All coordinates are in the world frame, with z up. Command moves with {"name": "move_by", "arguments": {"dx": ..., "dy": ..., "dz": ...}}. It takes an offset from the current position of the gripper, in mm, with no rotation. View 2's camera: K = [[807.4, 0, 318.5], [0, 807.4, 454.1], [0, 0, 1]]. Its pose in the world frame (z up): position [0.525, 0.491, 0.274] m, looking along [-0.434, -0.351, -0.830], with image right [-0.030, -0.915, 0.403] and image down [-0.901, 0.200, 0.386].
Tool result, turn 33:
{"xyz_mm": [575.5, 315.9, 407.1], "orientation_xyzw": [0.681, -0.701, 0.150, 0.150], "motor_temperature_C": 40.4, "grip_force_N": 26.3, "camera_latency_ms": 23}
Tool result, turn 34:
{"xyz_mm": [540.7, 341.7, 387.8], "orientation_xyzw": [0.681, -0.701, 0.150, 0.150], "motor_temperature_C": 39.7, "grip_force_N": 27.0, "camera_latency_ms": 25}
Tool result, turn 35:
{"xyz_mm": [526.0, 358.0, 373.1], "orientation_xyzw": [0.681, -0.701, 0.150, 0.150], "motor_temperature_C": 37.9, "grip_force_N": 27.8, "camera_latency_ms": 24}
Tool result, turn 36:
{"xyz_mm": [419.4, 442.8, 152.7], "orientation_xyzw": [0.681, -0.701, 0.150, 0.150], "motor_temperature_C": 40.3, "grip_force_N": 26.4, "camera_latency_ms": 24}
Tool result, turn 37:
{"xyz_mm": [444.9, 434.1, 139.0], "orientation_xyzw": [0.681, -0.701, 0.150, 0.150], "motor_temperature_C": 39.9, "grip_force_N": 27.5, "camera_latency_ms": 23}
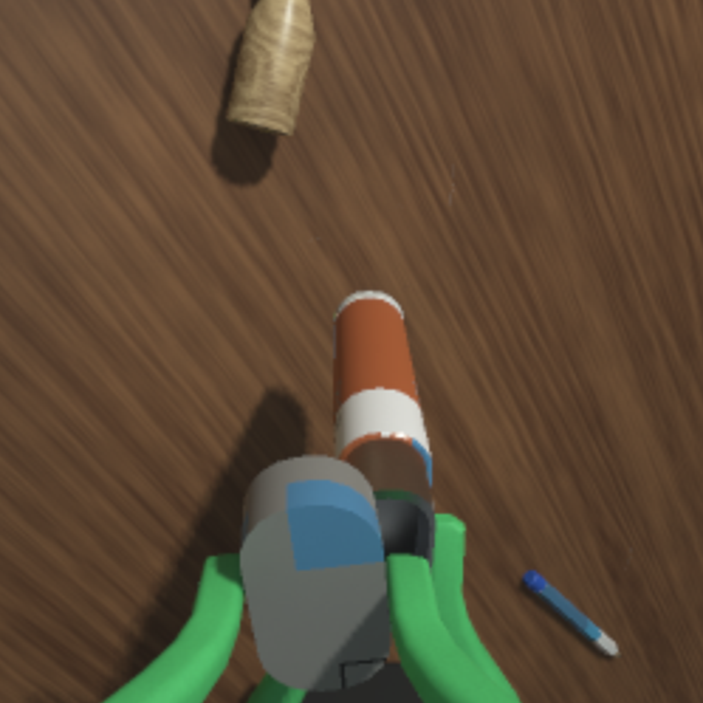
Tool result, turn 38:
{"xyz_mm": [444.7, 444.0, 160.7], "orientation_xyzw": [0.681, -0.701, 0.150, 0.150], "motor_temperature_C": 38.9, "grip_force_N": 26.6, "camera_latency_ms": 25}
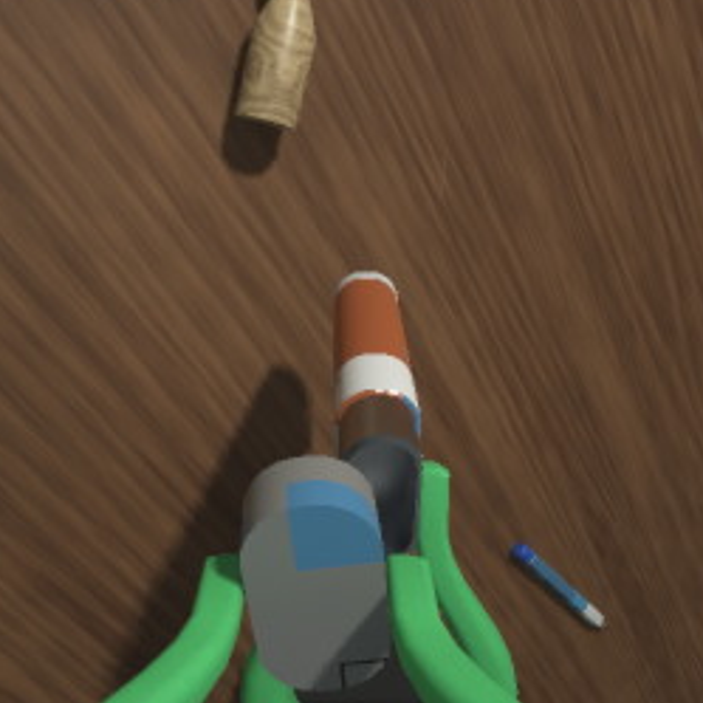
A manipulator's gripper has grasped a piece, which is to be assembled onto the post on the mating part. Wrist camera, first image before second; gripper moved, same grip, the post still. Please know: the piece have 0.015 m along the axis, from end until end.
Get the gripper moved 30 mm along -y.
{"name": "move_by", "arguments": {"dx": 0.0, "dy": -30.0, "dz": 0.0}}
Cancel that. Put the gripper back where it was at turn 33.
{"name": "move_by", "arguments": {"dx": 130.8, "dy": -128.1, "dz": 246.4}}
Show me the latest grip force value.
26.6 N
